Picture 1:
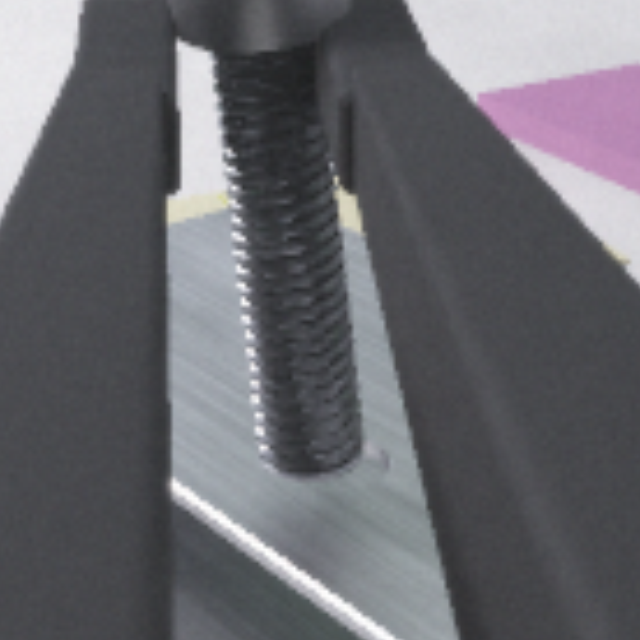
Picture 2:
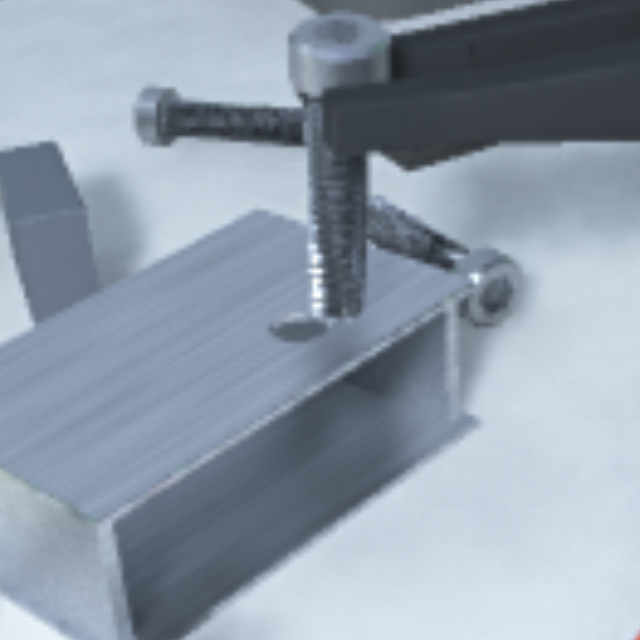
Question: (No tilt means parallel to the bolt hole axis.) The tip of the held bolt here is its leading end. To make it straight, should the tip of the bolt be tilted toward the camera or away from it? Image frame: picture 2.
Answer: The tip should be tilted 5.1° toward the camera.

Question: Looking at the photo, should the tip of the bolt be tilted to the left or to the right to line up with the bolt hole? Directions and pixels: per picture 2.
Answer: To the right.

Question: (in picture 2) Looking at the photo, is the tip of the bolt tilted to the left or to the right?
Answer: To the left.

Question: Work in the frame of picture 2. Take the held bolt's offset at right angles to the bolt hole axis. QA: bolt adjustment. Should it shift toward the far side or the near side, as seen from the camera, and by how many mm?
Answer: Far side, 2 mm

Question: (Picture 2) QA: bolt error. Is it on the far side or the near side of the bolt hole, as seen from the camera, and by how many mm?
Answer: Near side, 2 mm

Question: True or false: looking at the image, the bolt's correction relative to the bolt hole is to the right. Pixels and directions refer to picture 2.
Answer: False

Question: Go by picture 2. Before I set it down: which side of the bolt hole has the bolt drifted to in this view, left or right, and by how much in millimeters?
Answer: Right, 7 millimeters
